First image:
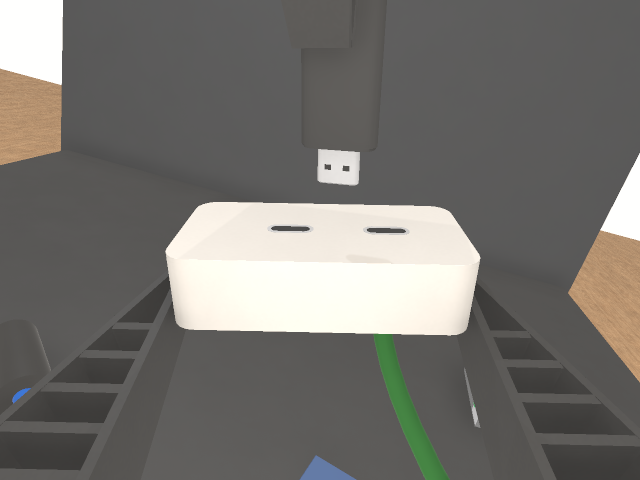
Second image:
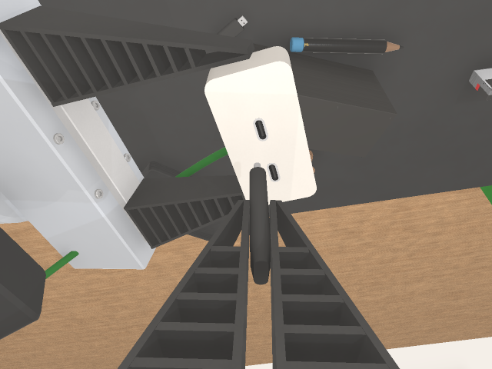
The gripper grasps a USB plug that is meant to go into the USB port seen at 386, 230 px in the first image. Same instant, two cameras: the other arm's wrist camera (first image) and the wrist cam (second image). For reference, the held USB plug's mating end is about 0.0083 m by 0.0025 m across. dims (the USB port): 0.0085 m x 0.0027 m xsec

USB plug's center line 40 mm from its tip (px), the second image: (260, 255)
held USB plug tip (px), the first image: (337, 182)
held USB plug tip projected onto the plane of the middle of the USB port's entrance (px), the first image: (336, 237)
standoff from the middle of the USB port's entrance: 12 mm
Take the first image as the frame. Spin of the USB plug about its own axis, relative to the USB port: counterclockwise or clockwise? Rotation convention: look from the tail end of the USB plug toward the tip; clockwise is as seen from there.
clockwise
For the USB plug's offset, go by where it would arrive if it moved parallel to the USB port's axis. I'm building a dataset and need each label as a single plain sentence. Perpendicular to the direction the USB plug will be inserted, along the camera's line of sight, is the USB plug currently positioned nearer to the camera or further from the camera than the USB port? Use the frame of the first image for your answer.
It is positioned nearer to the camera.
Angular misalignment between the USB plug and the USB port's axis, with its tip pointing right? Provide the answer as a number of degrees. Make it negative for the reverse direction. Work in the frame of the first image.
0
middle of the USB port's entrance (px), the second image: (273, 172)
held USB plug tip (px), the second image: (257, 171)
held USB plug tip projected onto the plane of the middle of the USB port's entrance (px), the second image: (257, 153)
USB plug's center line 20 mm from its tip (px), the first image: (341, 75)
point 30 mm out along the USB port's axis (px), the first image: (398, 85)
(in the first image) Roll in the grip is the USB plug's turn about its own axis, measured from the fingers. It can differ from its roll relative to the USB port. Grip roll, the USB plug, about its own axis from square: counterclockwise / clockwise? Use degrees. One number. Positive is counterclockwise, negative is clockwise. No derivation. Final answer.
0
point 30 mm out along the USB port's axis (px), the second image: (276, 224)
